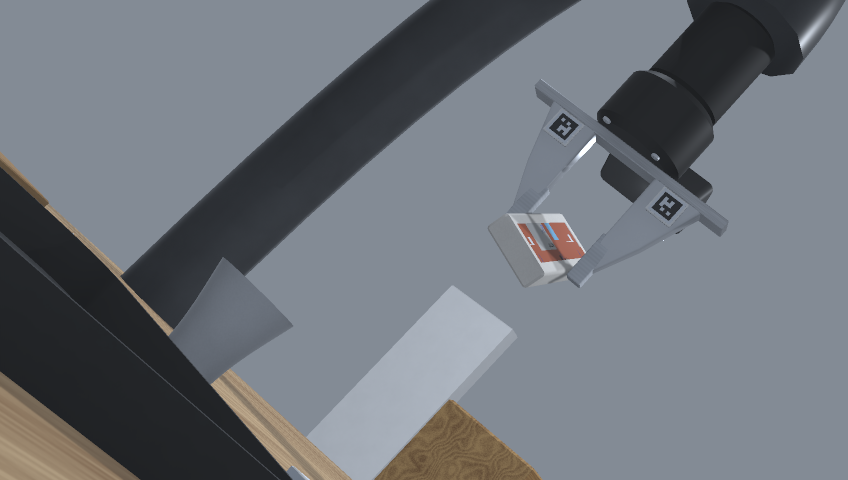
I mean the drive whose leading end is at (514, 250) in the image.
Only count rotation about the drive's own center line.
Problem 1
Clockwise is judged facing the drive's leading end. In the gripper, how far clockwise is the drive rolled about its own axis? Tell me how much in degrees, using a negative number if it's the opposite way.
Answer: +19

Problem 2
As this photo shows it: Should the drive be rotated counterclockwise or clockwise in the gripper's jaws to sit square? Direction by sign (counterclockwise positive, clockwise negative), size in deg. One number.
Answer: +19

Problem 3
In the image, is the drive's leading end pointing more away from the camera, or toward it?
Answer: Toward
